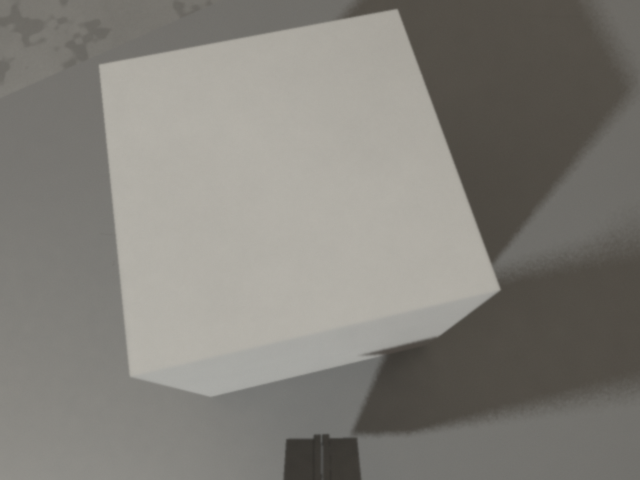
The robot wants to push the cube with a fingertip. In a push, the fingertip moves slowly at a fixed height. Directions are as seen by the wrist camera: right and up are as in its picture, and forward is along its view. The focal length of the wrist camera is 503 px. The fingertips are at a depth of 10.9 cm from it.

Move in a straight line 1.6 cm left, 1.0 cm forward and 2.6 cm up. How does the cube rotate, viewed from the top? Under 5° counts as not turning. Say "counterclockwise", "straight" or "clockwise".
clockwise

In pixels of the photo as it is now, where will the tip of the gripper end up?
(255, 341)

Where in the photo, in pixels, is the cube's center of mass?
(291, 229)

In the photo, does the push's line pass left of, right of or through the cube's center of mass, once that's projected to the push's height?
Left of it

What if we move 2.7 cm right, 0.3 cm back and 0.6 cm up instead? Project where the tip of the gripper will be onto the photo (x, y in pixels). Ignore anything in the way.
(452, 451)

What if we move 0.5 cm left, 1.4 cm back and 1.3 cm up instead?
(294, 439)
